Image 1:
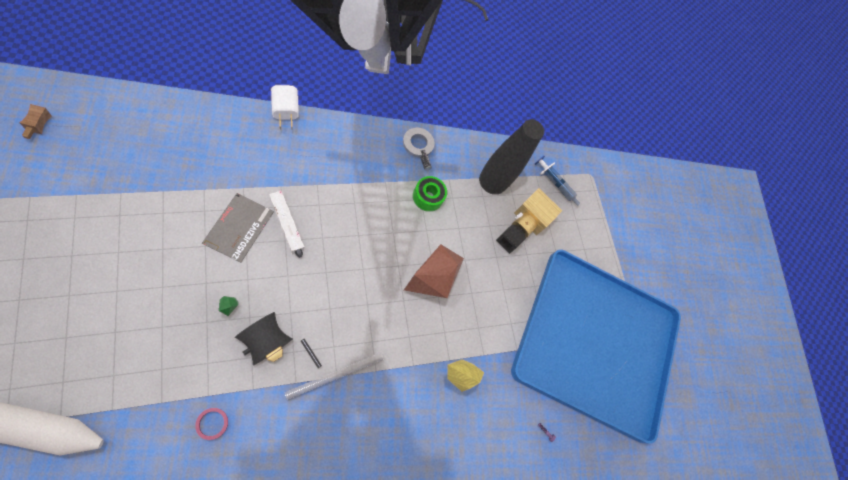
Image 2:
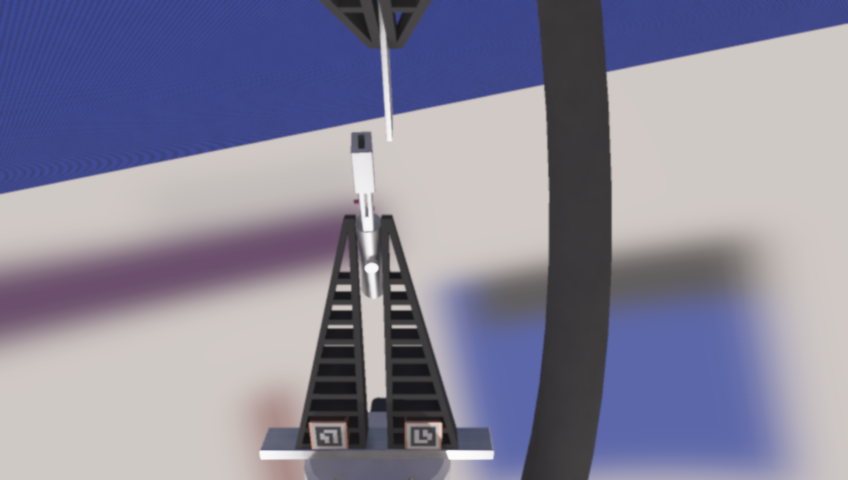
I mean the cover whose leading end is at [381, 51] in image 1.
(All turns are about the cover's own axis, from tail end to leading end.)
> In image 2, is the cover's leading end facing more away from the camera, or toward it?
toward
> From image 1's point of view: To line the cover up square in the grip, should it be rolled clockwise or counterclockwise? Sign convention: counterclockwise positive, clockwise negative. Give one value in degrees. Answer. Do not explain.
6
